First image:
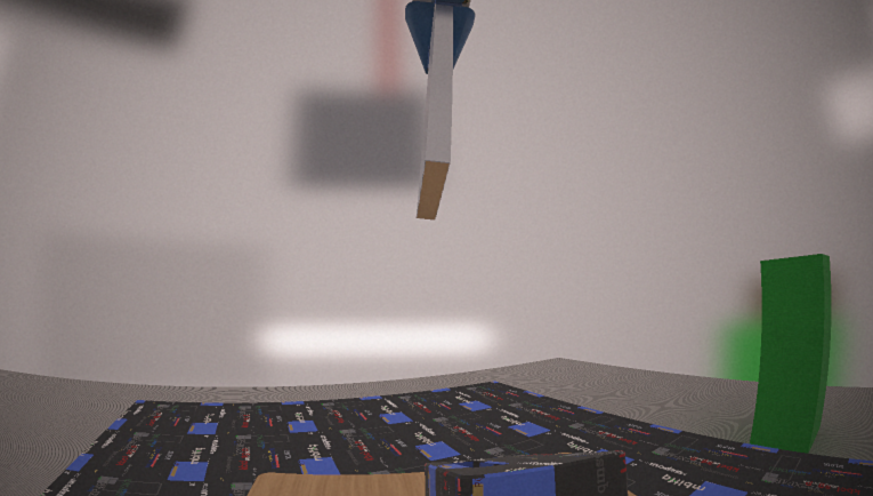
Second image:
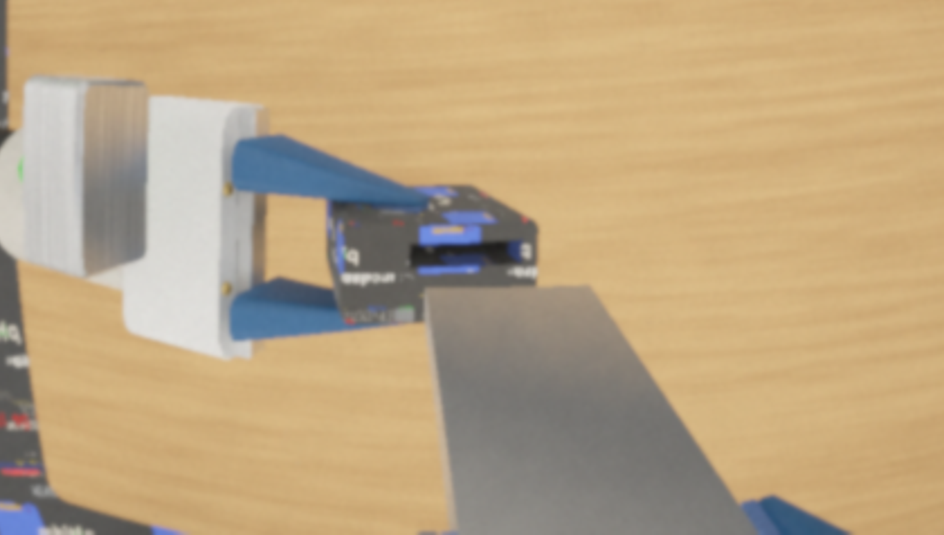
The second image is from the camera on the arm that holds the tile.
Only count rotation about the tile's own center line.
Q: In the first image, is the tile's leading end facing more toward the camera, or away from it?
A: toward
